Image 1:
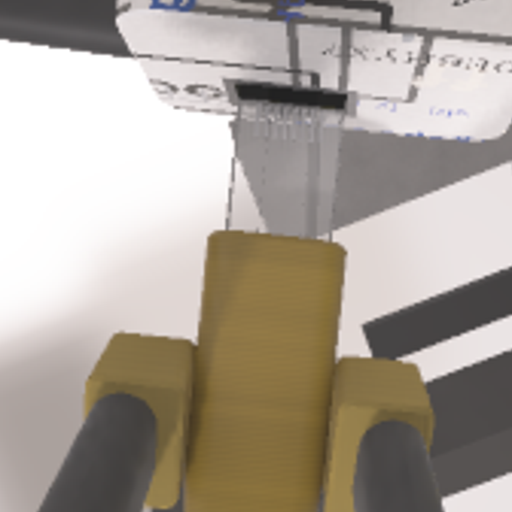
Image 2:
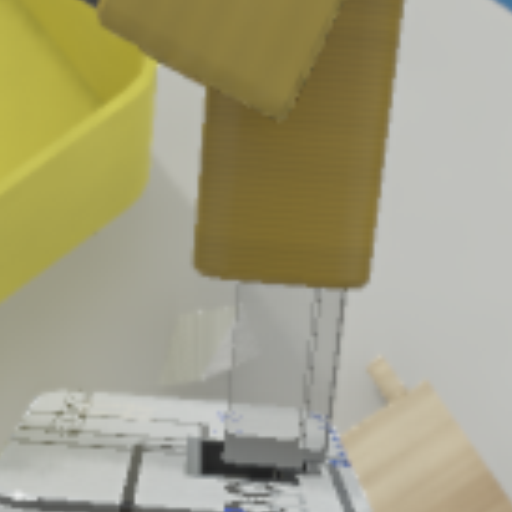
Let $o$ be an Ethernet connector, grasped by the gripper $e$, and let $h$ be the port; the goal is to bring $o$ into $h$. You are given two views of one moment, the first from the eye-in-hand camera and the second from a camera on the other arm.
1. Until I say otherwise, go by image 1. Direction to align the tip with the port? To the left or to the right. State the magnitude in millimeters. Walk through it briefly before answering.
Tip at (291, 111), port at (291, 98)
Gap along the axis ≈ 0.9 mm
Pushed straight in, it lands at (292, 103)
Its miss has a component of 1.0 px to the right
Scale that way ≈ 9.04 px/mm
Offset = 1.0 / 9.04 = 0.1 mm
Answer: left, 0.1 mm

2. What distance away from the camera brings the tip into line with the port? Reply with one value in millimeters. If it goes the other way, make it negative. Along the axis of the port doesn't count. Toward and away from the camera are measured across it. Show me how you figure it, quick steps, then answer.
Image 1: tip at (291, 111), port at (291, 98)
Image 2: tip at (262, 451), port at (240, 459)
Let g be the gap along the axis, d the offset away from image 1's camera, and s the offset to the right in image 1
s ≈ 0.1 mm
In image 1 it looks 1.4 mm out along the axis: 0.96 g + 0.29 d = 1.4
In image 2 it looks 1.9 mm across the axis (right is positive): 1.0 d + 0.01 s = 1.9
Solving: g = 0.9 mm, d = 1.9 mm
Answer: -1.9

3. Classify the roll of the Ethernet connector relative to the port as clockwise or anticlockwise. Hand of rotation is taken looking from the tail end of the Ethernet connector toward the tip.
clockwise
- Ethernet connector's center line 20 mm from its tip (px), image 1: (273, 288)
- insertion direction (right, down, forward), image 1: [0.10, -0.99, -0.02]
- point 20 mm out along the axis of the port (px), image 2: (261, 222)
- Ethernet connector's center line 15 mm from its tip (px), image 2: (279, 275)
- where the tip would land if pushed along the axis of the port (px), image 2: (261, 461)

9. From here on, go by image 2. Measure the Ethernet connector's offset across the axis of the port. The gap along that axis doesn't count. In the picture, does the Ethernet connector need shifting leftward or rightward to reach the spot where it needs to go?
It needs shifting leftward.
